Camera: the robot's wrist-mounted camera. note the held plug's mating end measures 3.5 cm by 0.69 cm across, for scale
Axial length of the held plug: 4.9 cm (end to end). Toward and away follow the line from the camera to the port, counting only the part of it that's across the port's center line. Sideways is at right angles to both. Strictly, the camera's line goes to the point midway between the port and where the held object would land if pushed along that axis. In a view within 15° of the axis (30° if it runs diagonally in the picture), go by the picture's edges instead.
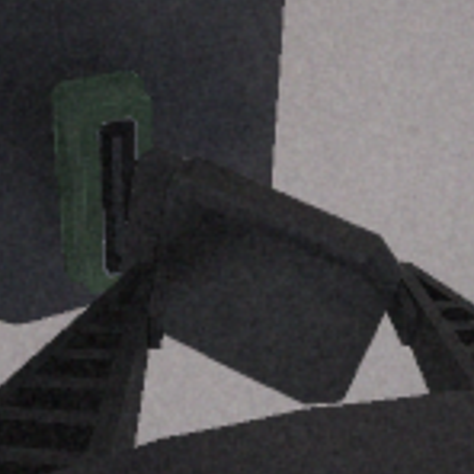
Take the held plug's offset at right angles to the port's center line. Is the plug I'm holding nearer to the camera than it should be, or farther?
It's nearer than it should be.

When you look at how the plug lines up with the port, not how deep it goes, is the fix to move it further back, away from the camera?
Yes

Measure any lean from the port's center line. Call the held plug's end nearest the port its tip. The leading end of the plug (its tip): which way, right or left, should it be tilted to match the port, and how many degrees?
Right, 20°

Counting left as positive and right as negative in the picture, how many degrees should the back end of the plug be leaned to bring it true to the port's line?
20°

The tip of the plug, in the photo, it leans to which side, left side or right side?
left

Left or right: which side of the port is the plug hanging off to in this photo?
left

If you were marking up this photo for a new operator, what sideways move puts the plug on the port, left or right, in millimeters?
Right, 1.4 mm

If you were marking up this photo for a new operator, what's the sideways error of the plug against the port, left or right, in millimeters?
Left, 1.4 mm

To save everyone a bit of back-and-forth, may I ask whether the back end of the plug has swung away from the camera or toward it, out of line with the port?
Away

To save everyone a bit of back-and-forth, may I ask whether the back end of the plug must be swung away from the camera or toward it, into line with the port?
Toward

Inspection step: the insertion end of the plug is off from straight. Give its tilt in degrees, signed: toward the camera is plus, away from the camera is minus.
29°
